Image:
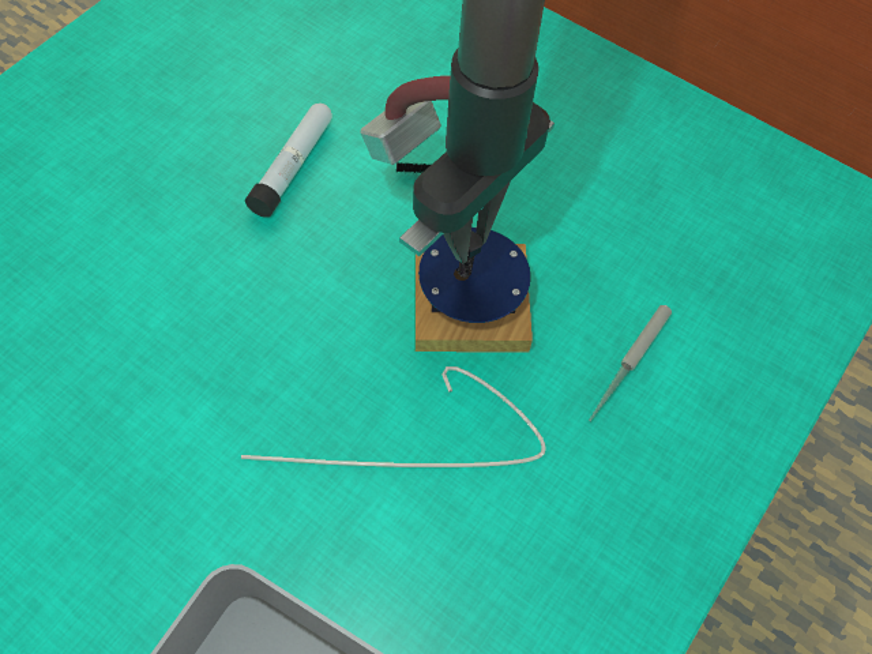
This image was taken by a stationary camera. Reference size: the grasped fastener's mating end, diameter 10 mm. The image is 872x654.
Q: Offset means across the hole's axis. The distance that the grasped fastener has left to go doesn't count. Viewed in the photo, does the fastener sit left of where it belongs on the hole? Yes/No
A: No

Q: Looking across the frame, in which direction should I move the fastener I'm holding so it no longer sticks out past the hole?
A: To the left.

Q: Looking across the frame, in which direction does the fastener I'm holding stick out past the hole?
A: To the right.
